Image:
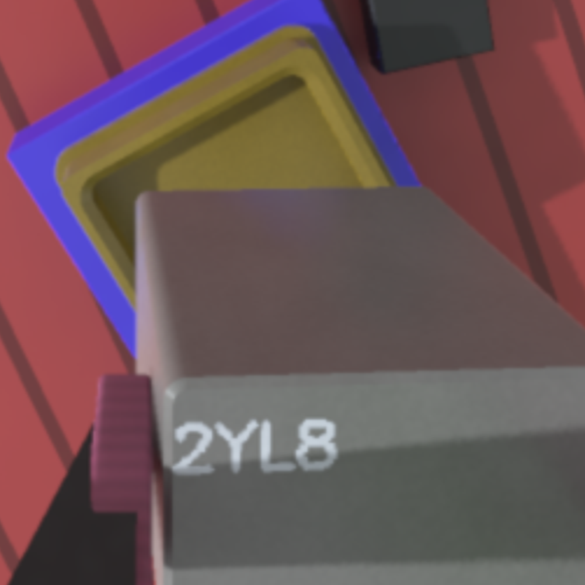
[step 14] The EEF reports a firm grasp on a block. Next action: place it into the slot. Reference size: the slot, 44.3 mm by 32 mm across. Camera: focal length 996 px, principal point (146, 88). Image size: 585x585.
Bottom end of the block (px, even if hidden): (282, 286)
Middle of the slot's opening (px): (235, 205)
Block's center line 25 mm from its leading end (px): (322, 370)
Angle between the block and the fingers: 3°
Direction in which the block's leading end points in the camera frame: [-0.06, -0.20, 0.98]
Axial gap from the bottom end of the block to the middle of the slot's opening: 39 mm
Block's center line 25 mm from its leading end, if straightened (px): (314, 374)
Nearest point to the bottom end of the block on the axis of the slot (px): (262, 298)
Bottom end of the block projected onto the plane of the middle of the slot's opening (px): (250, 196)

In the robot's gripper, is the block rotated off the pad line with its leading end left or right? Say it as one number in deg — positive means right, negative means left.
-3

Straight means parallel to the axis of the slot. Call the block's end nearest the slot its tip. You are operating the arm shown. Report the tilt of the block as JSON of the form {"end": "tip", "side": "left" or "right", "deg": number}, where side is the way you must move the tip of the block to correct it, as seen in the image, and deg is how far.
{"end": "tip", "side": "right", "deg": 3}

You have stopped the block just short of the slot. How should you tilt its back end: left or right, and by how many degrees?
Left, 3°

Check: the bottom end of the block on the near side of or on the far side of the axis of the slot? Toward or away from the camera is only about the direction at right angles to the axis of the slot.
Near side

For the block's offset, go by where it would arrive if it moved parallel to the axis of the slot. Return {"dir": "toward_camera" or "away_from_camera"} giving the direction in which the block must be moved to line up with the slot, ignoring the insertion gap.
{"dir": "away_from_camera"}

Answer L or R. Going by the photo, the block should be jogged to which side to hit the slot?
L

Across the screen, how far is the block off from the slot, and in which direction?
3 mm to the right

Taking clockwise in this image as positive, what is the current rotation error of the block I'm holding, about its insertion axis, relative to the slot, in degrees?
+30°

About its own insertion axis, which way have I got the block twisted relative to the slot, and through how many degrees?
Clockwise, through 30 degrees.
